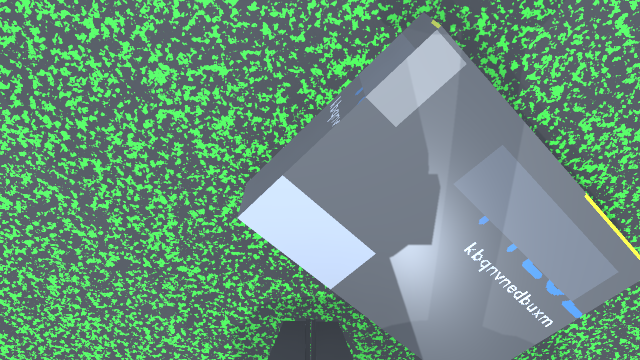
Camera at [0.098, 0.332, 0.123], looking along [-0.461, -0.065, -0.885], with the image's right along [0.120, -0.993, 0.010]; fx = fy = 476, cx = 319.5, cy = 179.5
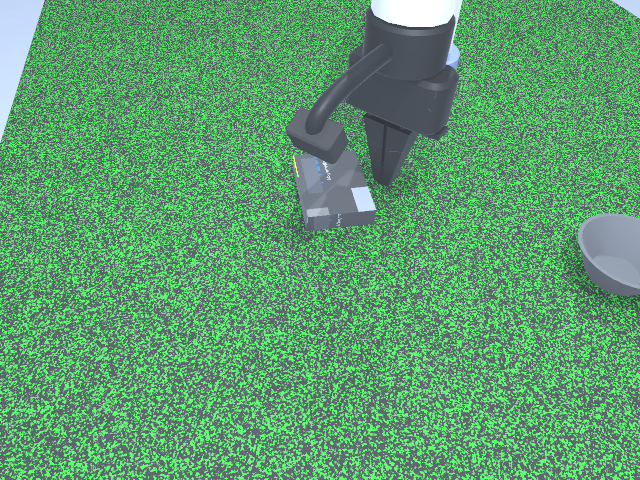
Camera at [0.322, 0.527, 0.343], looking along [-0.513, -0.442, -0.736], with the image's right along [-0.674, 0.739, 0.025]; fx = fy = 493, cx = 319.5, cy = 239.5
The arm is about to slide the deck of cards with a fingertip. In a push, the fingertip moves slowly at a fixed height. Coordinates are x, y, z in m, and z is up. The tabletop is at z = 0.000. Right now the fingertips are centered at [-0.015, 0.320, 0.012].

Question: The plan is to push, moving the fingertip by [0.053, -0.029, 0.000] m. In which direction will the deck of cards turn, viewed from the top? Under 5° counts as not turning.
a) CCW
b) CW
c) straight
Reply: b
